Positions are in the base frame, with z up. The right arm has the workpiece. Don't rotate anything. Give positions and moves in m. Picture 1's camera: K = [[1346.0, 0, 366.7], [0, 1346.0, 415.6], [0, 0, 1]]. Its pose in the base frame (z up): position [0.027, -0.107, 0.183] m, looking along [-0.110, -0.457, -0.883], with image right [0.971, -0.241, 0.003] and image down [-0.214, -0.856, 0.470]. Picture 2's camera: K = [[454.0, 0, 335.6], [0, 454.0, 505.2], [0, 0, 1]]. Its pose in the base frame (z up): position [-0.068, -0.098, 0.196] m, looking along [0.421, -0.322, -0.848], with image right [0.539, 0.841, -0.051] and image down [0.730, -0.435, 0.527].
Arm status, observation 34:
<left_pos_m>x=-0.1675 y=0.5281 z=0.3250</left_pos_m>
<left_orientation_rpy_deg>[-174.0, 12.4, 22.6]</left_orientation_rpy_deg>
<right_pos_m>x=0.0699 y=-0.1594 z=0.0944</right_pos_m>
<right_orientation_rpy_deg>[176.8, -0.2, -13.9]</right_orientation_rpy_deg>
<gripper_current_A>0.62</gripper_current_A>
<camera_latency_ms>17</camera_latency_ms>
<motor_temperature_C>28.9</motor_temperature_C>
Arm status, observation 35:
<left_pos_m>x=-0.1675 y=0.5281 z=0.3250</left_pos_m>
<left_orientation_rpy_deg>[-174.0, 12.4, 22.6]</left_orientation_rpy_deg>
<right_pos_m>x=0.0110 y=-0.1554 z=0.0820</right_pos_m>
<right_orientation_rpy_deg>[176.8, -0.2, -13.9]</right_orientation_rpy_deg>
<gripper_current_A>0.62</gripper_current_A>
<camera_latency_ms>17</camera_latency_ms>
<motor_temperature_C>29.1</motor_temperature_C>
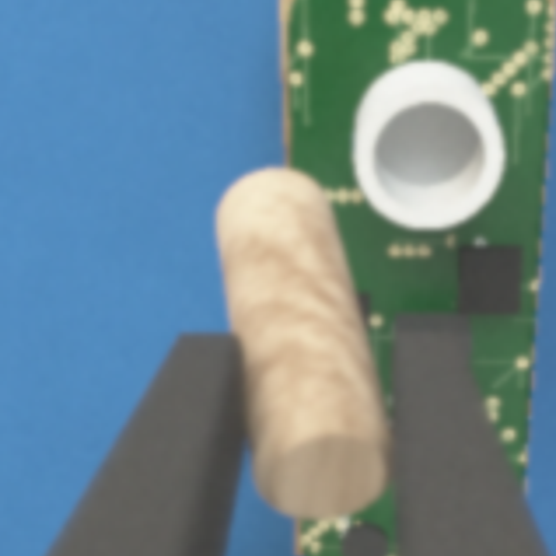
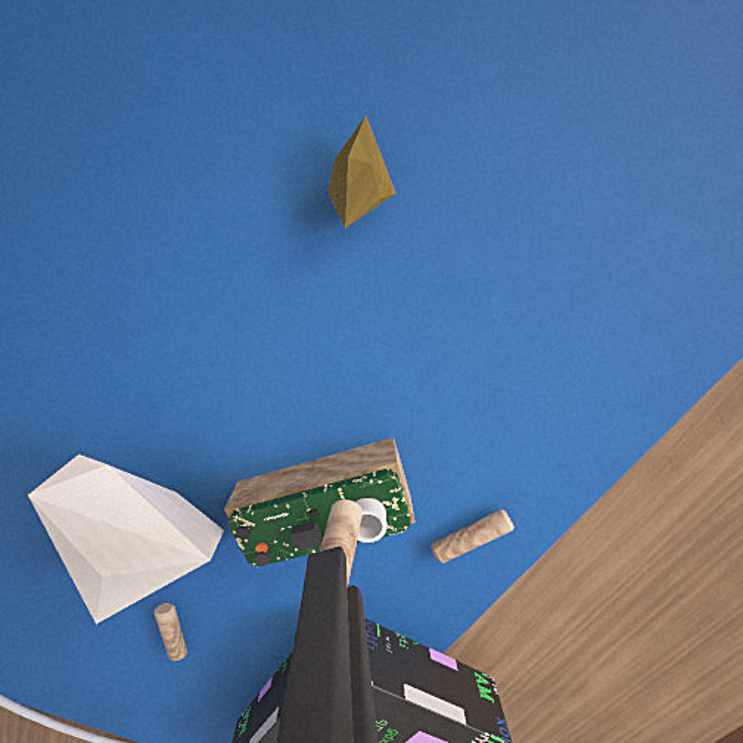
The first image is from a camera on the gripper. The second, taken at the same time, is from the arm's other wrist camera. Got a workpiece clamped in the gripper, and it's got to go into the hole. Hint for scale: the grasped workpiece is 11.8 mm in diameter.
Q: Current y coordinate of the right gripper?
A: -0.1554

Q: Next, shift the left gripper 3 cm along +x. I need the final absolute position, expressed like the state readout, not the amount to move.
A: x=-0.1375 y=0.5281 z=0.3250

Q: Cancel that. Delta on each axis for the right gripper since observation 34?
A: x=-0.0589 y=0.0040 z=-0.0124

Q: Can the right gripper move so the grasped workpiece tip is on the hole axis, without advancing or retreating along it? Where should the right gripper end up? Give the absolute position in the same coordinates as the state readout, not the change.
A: x=0.0275 y=-0.1564 z=0.0820
